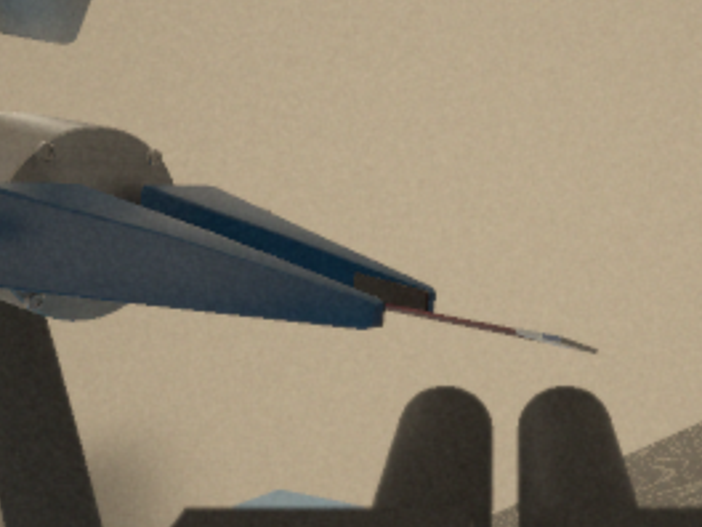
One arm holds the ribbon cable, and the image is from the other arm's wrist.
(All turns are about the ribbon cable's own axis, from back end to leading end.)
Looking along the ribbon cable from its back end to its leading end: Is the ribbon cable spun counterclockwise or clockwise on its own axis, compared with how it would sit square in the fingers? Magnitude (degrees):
Counterclockwise, 17°
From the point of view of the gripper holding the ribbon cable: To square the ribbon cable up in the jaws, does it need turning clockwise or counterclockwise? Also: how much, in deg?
Clockwise, 17°
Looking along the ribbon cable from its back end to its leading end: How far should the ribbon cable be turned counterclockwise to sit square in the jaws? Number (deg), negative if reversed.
-17
